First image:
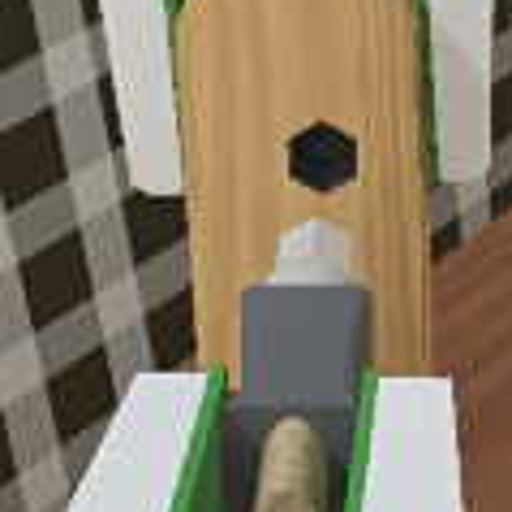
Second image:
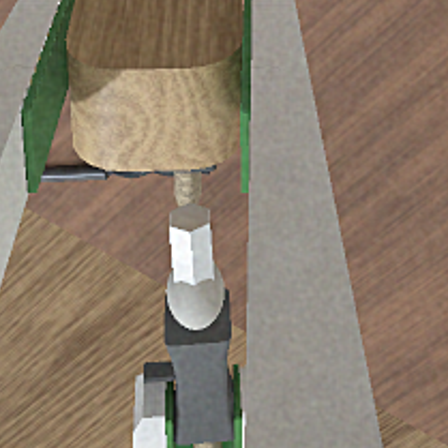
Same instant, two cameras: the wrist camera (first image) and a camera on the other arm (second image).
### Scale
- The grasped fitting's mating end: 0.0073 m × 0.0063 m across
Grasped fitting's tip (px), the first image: [316, 253]
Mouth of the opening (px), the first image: [322, 157]
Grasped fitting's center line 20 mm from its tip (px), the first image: [307, 349]
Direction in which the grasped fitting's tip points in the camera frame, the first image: [-0.03, -0.36, 0.93]
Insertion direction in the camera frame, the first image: [0.02, -0.36, 0.93]
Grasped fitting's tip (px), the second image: [189, 217]
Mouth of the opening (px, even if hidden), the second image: [177, 86]
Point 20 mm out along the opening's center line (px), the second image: [180, 194]
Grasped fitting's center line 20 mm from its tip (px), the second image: [197, 315]
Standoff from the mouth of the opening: 24 mm
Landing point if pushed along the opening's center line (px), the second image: [186, 86]
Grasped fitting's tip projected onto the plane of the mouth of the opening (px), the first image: [335, 157]

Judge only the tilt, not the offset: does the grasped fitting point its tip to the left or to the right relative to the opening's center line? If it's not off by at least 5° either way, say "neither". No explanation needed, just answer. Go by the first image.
neither

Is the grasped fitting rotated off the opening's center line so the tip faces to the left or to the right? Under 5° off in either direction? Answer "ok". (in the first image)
ok

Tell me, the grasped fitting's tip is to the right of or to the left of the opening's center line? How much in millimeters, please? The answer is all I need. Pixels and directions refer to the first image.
1 mm right
